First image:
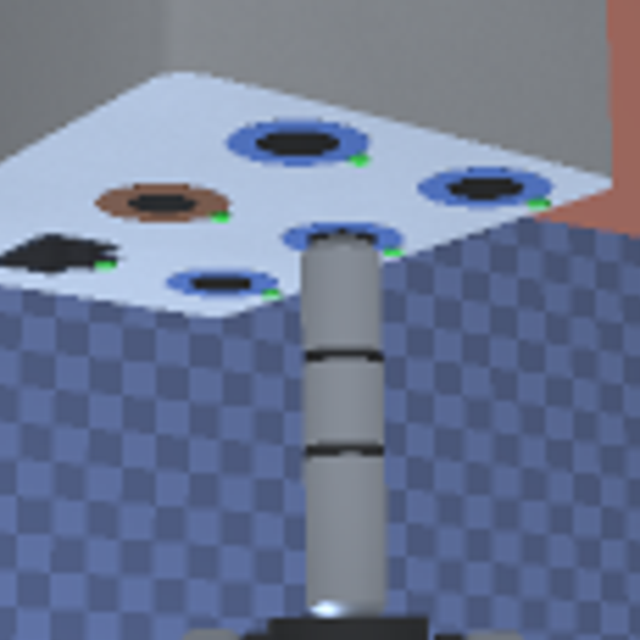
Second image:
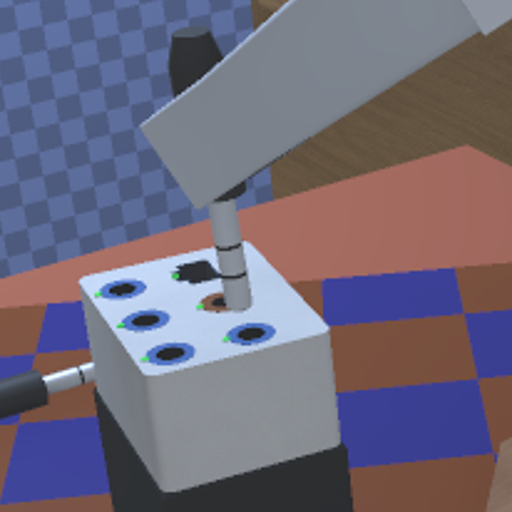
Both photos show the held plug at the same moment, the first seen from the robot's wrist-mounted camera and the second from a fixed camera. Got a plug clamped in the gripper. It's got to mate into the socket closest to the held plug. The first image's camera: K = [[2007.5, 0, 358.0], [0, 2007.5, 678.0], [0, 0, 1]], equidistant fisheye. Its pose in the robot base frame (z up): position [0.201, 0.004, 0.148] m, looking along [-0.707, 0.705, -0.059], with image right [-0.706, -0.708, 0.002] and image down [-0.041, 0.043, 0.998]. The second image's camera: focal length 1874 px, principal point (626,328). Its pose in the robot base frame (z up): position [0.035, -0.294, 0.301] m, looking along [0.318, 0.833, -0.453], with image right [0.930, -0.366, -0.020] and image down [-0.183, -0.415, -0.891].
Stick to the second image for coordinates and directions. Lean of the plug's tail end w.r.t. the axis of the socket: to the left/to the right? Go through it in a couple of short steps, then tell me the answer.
Tip at (240,308)
50 mm back along its center line: (204,111)
If it were straight, that would be at (215,110)
The difference has a component of 10.4 px to the left
At about 4.5 px/mm, that's 10.4 / 4.5 = 2.3 mm
Its tail end leans asin(2.3 / 50) = 3° that way, so its tip points to the right
So: left
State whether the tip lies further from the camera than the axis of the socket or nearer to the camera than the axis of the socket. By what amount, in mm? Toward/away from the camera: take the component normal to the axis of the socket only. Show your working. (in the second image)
The second image: tip at (240,308), socket at (251,333)
The first image: tip at (340,243), socket at (298,143)
Let g be the gap along the axis, d the offset away from the second image's camera, and s the offset to the right in the second image
s ≈ -1.8 mm
In the second image it looks 6.4 mm out along the axis: 0.9 g + 0.44 d = 6.4
In the first image it looks 3.4 mm across the axis (right is positive): -0.78 d - 0.62 s = 3.4
Solving: g = 8.5 mm, d = -2.9 mm
So: 2.9 mm nearer
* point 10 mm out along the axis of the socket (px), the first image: (297,261)
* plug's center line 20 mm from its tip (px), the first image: (345,491)
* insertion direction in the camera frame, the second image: [0.02, 0.89, 0.45]
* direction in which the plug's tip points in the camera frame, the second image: [0.07, 0.89, 0.45]
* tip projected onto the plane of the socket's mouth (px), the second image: (244,340)
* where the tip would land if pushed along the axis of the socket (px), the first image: (340,141)
